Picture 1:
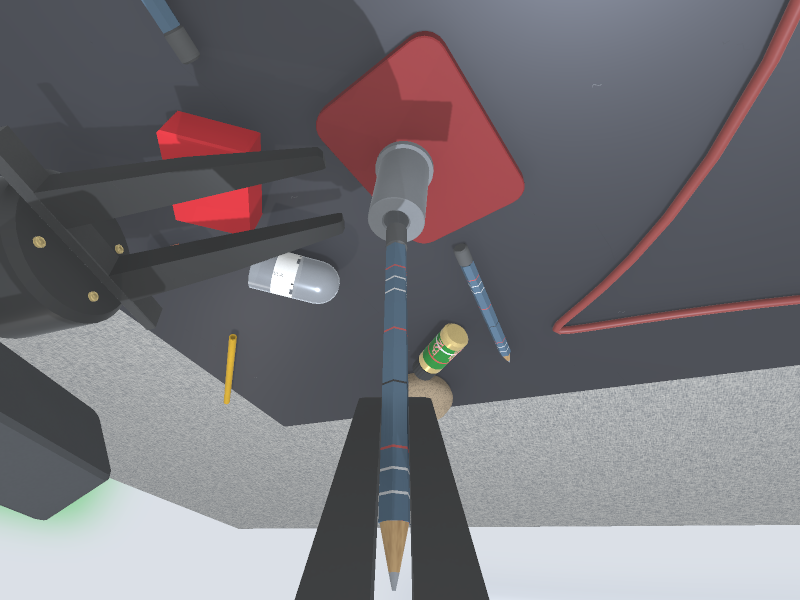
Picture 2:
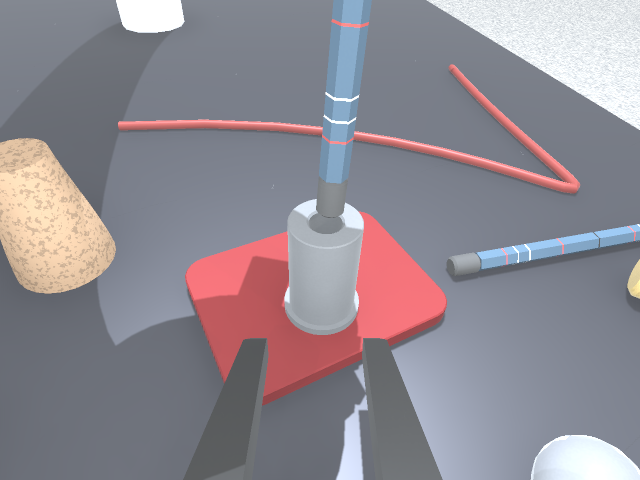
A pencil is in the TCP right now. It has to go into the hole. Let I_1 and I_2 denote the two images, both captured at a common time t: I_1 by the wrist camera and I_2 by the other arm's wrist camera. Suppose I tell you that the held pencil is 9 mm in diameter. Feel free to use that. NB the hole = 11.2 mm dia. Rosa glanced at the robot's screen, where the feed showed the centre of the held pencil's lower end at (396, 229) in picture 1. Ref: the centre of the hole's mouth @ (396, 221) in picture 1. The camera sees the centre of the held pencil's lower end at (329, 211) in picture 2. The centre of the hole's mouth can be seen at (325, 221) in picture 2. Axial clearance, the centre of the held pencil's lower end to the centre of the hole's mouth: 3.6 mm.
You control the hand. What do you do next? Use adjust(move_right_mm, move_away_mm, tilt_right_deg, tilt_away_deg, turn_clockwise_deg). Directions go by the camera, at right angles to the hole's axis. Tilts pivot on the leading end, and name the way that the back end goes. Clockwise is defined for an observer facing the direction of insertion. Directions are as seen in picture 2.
adjust(-1.1, -0.5, -2, -5, 0)
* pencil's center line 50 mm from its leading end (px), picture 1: (395, 321)
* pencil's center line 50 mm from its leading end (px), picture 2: (347, 46)
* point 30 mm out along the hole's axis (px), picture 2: (330, 139)
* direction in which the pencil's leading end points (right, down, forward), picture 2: [-0.08, 0.79, 0.61]
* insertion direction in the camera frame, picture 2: [-0.03, 0.73, 0.68]
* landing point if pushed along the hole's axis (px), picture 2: (329, 220)
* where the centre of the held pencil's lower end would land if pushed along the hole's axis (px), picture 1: (397, 223)
